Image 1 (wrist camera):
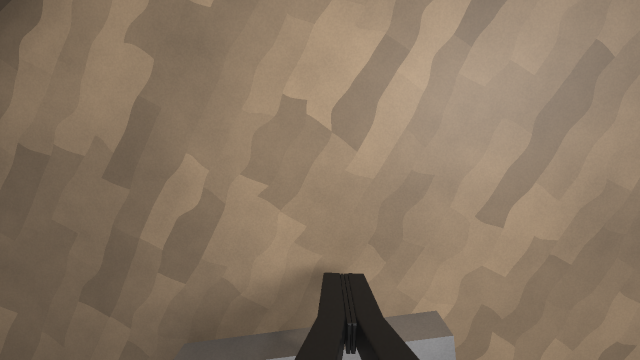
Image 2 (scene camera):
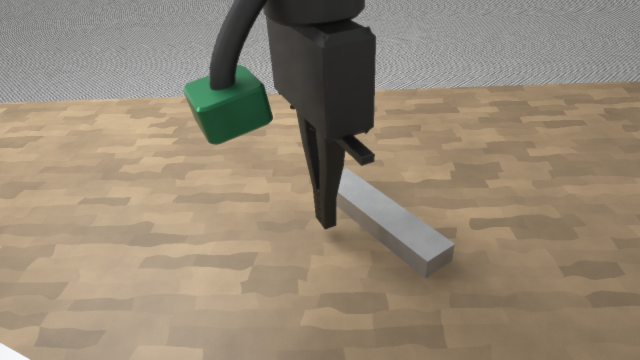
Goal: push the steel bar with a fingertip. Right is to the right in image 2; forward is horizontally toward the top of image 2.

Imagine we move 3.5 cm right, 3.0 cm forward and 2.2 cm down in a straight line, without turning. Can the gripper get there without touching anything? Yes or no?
No
